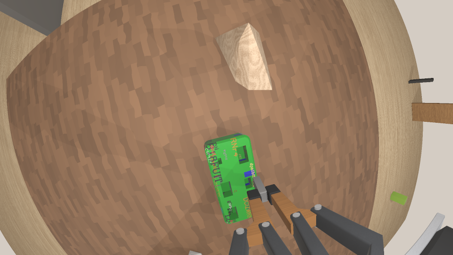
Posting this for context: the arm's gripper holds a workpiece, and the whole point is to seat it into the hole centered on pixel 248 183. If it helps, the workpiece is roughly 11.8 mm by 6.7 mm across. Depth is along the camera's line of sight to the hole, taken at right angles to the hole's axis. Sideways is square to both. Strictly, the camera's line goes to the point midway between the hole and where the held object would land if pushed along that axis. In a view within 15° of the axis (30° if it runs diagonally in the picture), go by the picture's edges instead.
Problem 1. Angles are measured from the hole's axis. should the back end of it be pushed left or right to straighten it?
right
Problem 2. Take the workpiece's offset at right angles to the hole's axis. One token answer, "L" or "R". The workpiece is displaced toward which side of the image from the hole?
R
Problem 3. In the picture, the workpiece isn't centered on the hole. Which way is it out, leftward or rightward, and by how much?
Rightward, 7.7 mm
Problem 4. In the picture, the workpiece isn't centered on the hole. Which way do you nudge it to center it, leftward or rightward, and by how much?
Leftward, 7.7 mm
